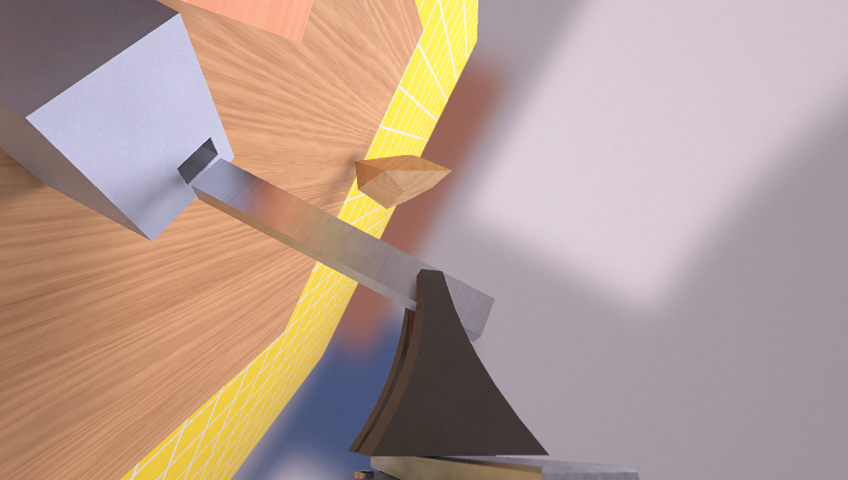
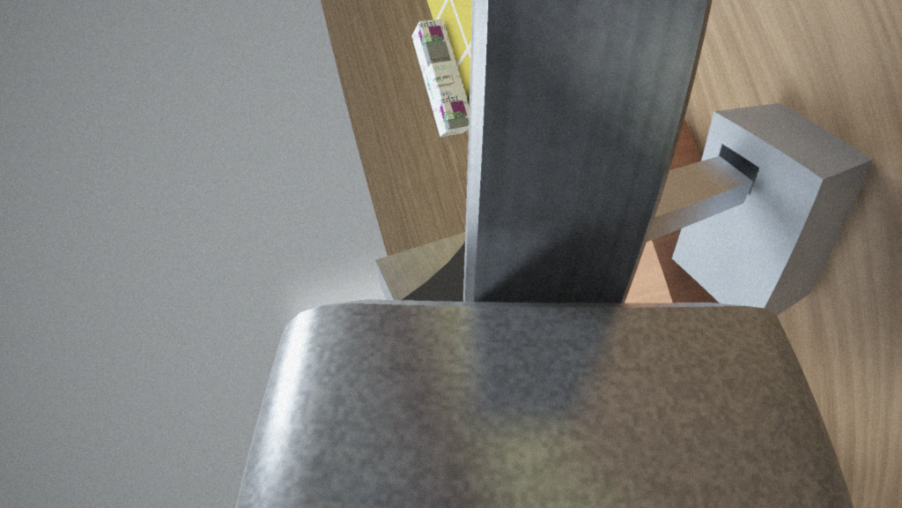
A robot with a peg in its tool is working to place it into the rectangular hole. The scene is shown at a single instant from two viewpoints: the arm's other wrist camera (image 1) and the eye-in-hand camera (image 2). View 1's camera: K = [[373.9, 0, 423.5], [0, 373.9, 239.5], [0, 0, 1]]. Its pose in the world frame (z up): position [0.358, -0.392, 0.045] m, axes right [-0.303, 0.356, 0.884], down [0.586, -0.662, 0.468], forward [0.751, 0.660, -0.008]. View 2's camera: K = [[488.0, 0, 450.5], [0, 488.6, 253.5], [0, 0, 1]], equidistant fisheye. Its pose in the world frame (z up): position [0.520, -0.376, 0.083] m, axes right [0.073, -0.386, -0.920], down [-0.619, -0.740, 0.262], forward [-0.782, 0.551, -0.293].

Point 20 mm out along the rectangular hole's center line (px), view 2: [689, 182]
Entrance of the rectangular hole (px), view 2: [736, 169]
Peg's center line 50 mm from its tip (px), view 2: [581, 230]
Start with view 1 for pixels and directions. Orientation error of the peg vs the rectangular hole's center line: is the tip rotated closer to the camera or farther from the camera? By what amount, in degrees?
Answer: Farther, 2.0 deg
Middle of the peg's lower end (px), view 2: [731, 179]
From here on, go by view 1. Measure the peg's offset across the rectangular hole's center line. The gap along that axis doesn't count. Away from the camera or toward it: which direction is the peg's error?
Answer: Toward the camera.
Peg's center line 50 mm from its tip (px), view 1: [357, 254]
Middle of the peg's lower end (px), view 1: [209, 178]
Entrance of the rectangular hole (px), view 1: [199, 161]
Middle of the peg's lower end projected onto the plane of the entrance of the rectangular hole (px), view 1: [191, 168]
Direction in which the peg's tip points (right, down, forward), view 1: [-0.89, -0.45, 0.04]
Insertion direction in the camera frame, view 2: [0.92, -0.26, 0.29]
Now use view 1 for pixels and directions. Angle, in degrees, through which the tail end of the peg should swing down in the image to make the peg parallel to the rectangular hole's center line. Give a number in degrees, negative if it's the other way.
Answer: 0.6
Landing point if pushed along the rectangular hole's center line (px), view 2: [744, 175]
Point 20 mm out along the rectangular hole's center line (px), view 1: [257, 192]
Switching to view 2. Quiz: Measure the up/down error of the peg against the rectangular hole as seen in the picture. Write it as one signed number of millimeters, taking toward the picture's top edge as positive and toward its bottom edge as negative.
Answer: -2.2 mm
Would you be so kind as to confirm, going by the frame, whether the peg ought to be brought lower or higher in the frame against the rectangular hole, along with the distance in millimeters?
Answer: Higher, 2.2 mm
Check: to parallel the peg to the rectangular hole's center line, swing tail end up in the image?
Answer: Yes
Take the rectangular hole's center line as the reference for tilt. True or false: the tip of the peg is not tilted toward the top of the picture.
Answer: False
